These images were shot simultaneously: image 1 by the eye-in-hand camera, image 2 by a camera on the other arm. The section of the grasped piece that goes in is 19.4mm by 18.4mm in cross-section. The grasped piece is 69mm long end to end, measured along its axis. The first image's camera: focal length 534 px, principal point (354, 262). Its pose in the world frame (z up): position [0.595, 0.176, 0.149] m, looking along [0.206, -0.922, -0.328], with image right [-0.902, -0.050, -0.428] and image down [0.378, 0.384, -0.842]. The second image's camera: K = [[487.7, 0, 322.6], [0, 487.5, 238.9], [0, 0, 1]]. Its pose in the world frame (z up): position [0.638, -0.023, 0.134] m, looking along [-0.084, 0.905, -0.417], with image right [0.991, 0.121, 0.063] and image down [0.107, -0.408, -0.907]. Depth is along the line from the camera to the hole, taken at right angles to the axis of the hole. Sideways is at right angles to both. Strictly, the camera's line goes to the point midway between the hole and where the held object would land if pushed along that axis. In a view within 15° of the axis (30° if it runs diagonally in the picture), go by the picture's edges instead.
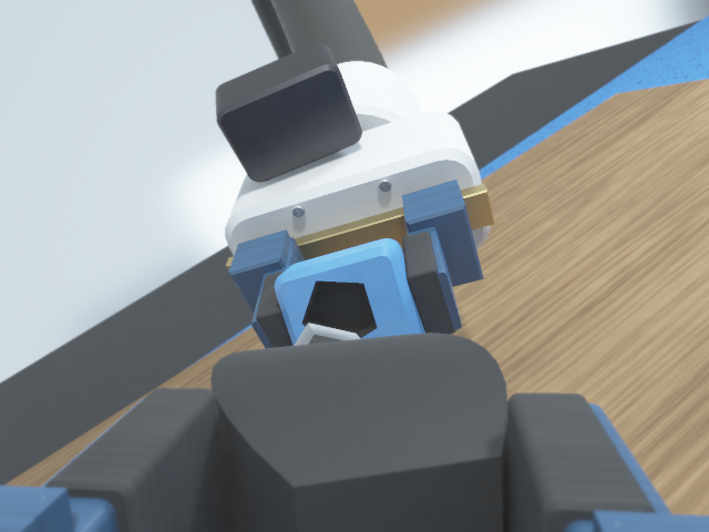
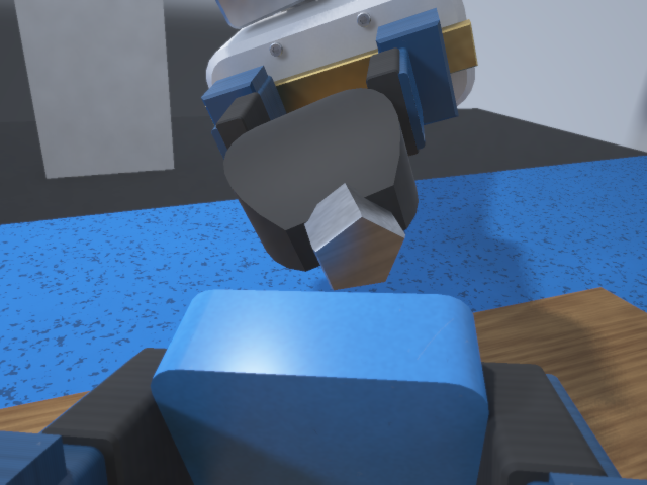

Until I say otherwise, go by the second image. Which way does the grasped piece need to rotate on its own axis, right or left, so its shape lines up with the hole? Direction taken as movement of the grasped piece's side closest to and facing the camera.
right
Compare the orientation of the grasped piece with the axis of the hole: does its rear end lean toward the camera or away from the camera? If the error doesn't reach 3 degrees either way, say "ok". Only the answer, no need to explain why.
ok
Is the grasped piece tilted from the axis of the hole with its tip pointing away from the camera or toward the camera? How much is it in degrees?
toward, 2 degrees
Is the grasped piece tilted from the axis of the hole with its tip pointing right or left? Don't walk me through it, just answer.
right
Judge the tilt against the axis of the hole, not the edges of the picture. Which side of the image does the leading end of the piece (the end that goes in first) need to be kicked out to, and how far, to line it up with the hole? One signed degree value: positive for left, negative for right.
20°
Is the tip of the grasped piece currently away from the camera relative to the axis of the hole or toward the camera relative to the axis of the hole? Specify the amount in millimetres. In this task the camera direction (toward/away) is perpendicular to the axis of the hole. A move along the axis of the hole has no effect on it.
away, 2.8 mm
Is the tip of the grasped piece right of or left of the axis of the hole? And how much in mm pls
right, 0.4 mm
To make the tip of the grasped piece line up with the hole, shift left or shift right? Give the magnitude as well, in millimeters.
left, 0.4 mm
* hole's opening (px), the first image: (339, 313)
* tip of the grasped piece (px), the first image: (323, 359)
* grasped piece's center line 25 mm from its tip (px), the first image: (340, 394)
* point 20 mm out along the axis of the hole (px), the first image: (326, 336)
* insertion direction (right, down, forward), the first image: [0.14, -0.20, 0.97]
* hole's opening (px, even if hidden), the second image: (346, 358)
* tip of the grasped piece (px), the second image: (360, 256)
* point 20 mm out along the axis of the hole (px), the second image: (356, 274)
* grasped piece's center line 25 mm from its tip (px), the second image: (332, 196)
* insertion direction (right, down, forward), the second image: [-0.13, 0.58, -0.80]
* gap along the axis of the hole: 29.0 mm
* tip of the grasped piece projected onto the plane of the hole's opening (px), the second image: (347, 370)
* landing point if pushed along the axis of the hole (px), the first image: (342, 322)
